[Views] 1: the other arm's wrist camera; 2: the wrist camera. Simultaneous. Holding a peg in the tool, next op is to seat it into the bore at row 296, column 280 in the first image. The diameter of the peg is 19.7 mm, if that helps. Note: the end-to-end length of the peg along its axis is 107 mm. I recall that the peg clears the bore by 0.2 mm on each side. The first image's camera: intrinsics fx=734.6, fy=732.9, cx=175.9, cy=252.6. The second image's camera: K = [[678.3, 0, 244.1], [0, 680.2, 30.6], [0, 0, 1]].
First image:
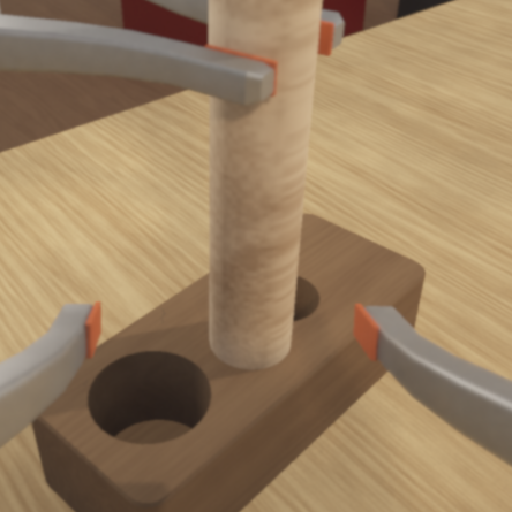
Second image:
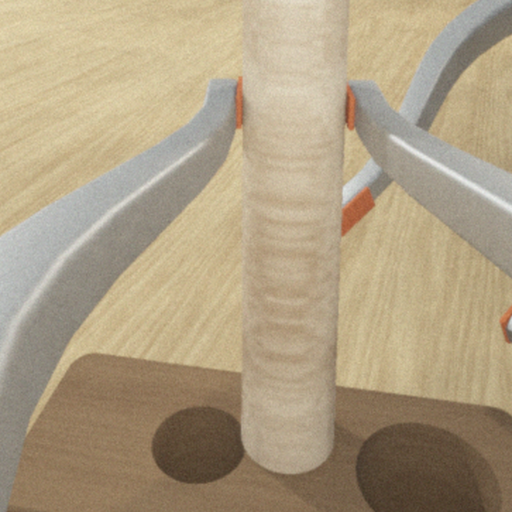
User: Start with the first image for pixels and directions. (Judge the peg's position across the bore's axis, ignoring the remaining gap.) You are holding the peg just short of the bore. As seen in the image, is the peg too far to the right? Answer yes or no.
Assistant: No
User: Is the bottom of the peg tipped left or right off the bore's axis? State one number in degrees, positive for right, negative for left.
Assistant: -0.9
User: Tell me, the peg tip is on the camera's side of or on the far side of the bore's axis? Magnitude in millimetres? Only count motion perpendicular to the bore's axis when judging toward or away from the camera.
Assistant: 17.3 mm to the camera's side
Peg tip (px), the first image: (249, 340)
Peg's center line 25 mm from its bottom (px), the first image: (253, 259)
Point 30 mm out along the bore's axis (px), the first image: (286, 199)
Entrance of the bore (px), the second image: (199, 442)
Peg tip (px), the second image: (287, 434)
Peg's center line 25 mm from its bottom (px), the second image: (289, 330)
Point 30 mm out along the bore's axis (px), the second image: (197, 317)
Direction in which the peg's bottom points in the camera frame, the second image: [0.00, 0.98, 0.21]
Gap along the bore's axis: 0.3 mm
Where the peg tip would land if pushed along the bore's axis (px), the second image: (287, 436)
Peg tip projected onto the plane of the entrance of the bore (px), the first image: (249, 341)
